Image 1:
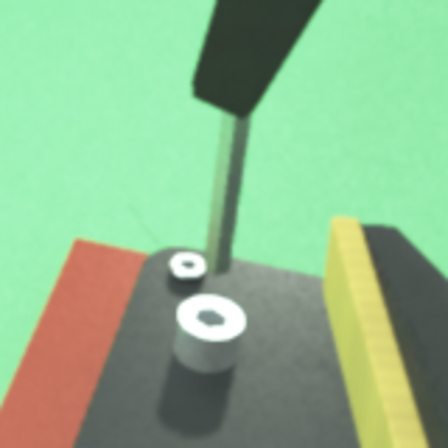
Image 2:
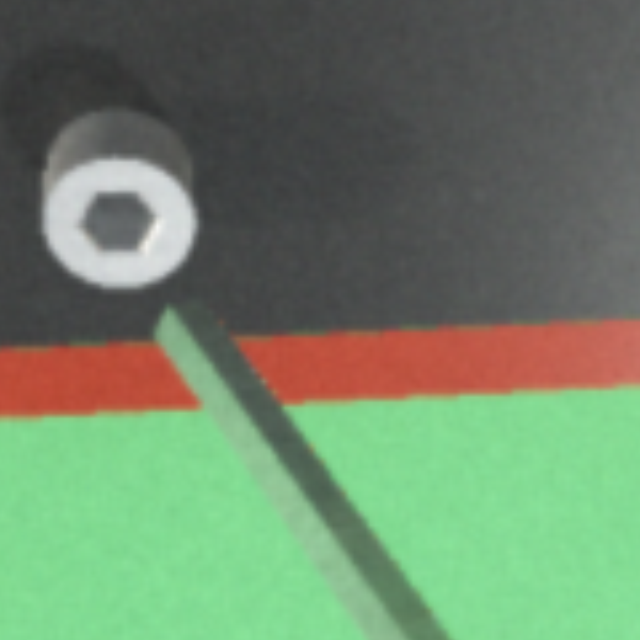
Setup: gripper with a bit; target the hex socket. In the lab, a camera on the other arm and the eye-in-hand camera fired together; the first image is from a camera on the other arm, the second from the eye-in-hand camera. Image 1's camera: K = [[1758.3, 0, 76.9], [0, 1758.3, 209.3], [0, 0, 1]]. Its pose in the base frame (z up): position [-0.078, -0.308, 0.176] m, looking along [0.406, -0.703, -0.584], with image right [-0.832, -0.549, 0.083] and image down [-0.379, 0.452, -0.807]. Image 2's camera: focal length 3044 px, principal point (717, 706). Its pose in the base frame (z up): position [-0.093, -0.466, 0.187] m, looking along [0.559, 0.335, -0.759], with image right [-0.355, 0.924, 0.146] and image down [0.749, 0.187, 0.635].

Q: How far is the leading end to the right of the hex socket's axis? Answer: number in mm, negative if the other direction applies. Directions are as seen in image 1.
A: -0.3
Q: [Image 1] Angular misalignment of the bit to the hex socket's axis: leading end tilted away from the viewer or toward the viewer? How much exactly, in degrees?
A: Away, 19°
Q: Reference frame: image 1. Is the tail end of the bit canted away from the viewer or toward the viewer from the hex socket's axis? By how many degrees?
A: Toward, 19°
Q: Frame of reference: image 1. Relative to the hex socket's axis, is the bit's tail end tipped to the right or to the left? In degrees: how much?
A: Left, 1°
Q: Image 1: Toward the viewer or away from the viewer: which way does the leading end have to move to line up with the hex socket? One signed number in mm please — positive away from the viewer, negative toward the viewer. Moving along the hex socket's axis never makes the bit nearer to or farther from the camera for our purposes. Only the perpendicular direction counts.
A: +3.1
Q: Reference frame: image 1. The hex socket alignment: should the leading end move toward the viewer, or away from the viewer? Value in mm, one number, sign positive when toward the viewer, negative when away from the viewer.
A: -3.1
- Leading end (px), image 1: (217, 264)
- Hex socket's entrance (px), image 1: (211, 317)
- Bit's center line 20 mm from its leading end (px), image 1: (232, 150)
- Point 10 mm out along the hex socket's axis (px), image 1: (223, 245)
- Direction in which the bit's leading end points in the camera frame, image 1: [-0.01, 0.58, 0.82]
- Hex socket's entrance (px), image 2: (119, 223)
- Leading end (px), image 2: (186, 326)
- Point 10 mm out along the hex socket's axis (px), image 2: (118, 333)
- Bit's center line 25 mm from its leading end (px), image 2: (393, 617)
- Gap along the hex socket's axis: 9.7 mm
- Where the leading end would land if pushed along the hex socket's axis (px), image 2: (183, 220)
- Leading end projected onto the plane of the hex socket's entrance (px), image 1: (205, 334)
